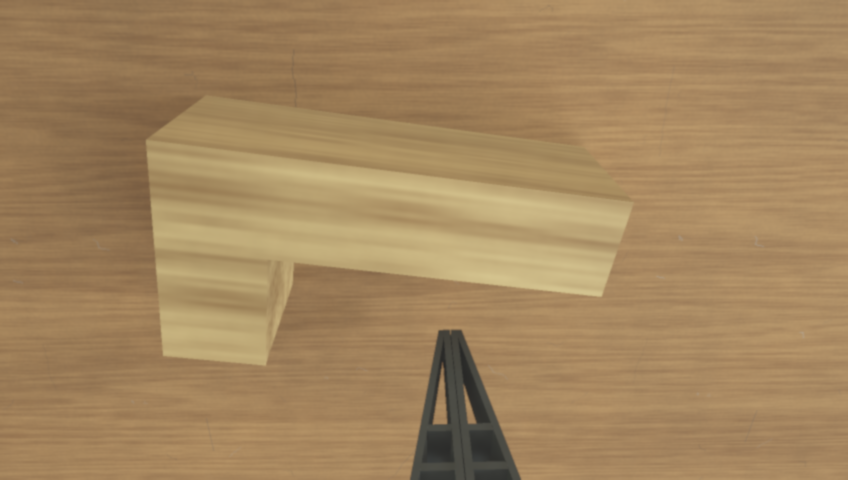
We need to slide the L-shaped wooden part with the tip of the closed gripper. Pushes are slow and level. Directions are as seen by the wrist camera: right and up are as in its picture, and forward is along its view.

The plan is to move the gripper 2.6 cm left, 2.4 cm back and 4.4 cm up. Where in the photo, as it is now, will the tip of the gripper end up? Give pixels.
[329, 152]

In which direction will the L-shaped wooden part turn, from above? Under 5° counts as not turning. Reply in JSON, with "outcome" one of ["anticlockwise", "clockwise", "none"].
{"outcome": "anticlockwise"}

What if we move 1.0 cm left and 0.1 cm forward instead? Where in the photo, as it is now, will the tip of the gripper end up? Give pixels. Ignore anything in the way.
[411, 341]

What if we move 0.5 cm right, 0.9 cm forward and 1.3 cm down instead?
[466, 385]
